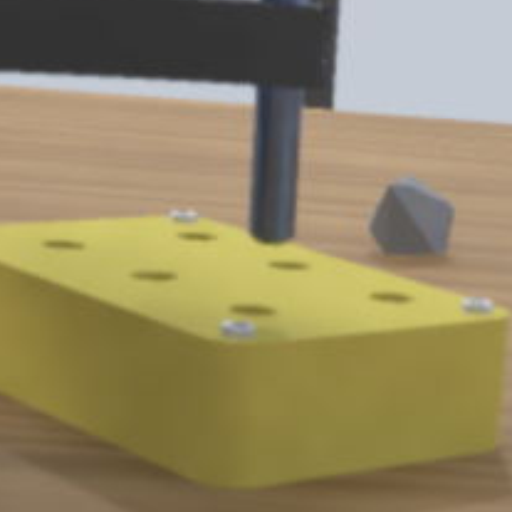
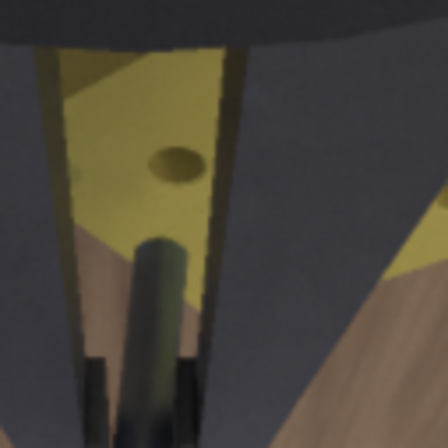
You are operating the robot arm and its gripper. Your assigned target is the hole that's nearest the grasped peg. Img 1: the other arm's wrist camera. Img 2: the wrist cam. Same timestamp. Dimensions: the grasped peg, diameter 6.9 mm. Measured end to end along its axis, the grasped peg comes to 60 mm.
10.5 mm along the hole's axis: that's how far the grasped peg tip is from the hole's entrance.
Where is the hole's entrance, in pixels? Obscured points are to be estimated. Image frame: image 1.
[252, 309]
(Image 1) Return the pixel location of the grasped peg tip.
[271, 241]
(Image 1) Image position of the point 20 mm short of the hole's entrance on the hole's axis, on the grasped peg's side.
[260, 173]
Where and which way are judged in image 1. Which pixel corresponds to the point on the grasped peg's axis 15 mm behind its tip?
[276, 138]
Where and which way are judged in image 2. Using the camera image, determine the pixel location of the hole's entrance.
[176, 167]
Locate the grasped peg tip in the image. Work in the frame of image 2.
[161, 247]
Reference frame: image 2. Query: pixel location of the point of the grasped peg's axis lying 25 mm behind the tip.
[143, 428]
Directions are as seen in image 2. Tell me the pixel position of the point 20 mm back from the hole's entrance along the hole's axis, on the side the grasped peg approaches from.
[171, 305]
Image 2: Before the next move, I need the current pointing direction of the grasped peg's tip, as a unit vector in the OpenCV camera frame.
[0.09, -0.93, 0.35]
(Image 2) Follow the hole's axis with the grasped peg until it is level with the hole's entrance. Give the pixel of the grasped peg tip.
[164, 177]
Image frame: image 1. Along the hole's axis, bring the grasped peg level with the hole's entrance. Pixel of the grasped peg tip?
[267, 312]
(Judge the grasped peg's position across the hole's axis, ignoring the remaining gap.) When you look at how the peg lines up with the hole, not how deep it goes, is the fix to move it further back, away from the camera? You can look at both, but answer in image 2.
No
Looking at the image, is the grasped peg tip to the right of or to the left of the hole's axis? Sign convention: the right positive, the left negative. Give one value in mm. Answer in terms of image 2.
-1.4
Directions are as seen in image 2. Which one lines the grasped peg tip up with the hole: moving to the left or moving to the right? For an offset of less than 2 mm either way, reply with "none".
none
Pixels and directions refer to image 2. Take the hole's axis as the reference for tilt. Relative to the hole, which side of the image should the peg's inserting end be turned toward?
Left
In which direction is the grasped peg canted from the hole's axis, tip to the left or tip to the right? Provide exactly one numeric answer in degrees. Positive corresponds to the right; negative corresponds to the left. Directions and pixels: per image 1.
0
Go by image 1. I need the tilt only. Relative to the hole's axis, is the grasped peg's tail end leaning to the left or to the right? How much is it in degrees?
0 degrees
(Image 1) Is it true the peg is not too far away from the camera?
Yes
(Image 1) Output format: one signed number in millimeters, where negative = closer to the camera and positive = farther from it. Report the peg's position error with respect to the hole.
-1.5
